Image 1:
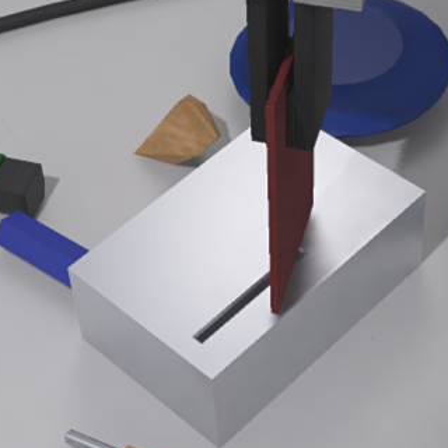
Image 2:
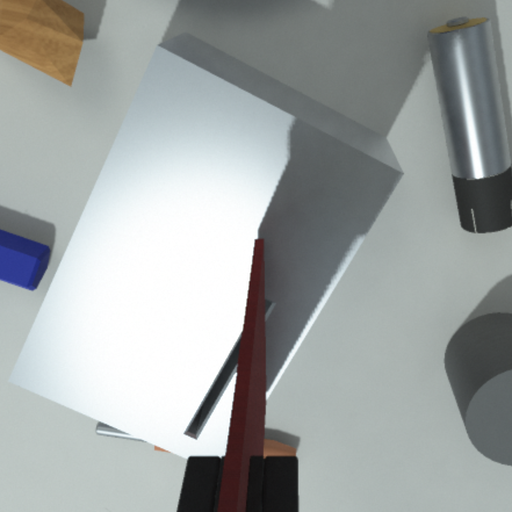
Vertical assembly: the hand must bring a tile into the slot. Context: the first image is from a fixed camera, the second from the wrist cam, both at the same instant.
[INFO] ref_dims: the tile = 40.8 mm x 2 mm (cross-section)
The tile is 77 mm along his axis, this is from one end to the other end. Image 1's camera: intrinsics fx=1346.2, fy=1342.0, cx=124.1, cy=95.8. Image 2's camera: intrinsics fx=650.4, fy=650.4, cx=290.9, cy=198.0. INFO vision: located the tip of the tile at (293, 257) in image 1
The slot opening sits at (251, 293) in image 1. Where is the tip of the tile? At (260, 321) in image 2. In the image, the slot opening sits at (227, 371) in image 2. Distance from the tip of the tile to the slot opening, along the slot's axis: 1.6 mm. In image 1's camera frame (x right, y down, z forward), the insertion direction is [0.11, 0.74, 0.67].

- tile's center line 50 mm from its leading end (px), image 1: (292, 128)
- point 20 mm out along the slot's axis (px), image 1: (248, 244)
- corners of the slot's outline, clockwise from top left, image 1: (195, 336), (298, 248), (305, 252), (201, 341)
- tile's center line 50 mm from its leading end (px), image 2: (246, 491)
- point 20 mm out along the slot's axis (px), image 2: (216, 427)
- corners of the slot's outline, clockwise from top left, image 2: (262, 299), (272, 304), (195, 437), (186, 433)
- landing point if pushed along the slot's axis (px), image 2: (261, 318)
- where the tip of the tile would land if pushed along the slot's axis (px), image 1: (293, 260)
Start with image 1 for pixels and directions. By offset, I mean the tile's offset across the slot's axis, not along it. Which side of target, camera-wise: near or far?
Far.
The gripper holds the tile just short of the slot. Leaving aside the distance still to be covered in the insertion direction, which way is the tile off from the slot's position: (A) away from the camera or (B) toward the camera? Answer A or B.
A
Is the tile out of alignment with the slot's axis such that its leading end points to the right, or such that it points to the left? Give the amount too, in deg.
left, 1.1°
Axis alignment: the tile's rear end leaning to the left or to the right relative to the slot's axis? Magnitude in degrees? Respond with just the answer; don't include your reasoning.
right, 1.1°
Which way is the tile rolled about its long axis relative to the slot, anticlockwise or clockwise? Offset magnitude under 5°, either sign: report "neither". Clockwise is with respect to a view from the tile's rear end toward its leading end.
anticlockwise
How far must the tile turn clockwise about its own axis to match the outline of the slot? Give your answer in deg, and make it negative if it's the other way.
27.6
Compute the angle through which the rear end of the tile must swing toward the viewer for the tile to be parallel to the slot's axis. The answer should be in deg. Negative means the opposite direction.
-1.2
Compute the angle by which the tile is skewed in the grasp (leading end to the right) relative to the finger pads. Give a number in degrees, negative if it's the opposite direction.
0.0
